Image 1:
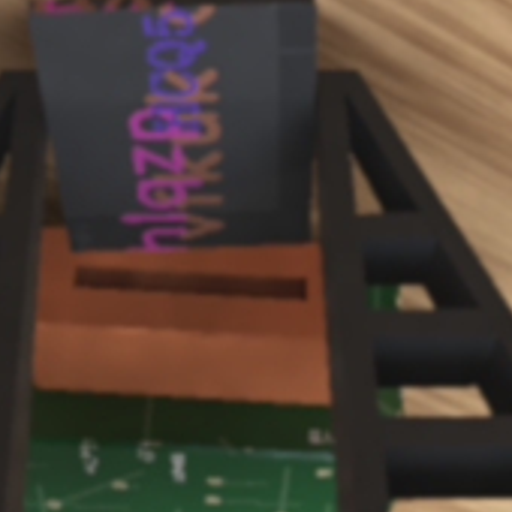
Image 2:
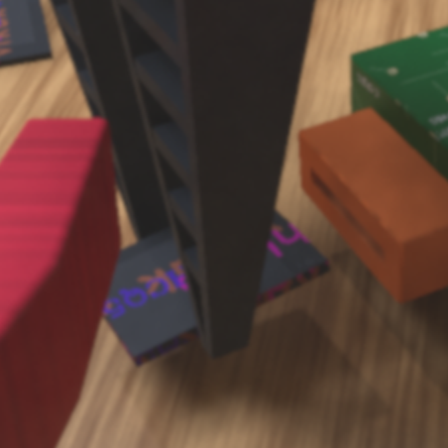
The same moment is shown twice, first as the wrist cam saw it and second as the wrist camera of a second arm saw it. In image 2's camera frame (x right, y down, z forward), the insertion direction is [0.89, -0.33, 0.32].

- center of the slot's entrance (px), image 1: x=190, y=282
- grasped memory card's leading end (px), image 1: x=190, y=241
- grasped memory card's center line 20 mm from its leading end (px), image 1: x=179, y=101
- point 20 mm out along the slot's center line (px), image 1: x=191, y=171
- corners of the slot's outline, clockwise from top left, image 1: x=76, y=264, x=307, y=277, x=306, y=300, x=72, y=287
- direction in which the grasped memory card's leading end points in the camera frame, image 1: [0.03, 0.69, 0.72]
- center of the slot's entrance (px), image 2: x=345, y=213
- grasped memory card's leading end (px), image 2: x=291, y=226
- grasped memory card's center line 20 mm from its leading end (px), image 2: x=176, y=281
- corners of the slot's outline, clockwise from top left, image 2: x=310, y=167, x=384, y=250, x=384, y=264, x=311, y=180
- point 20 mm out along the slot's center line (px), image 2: x=231, y=253
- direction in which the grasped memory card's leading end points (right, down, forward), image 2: [0.85, -0.43, 0.30]
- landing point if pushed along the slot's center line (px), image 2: x=345, y=208
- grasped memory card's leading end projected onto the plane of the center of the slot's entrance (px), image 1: x=190, y=291
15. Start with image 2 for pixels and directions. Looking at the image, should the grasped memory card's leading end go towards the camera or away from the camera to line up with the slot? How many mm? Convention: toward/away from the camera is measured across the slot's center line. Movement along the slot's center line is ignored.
1 mm away
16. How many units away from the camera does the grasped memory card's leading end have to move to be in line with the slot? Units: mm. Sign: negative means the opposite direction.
1
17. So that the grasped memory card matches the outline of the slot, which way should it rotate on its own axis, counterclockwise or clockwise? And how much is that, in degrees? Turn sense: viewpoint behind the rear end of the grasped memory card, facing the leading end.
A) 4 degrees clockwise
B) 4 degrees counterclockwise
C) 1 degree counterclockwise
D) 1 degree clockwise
A
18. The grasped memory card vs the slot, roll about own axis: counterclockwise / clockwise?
counterclockwise
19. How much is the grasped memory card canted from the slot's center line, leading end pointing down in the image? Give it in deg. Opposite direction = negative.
-6
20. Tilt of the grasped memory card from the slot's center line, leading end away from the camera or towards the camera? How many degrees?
1 degree towards
